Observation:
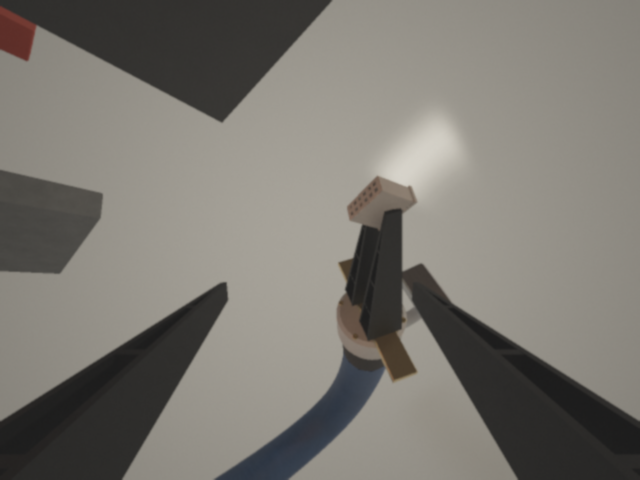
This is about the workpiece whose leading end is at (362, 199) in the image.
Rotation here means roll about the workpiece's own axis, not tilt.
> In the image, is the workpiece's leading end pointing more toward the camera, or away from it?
Toward

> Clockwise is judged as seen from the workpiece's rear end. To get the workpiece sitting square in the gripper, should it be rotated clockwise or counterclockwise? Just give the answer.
Clockwise
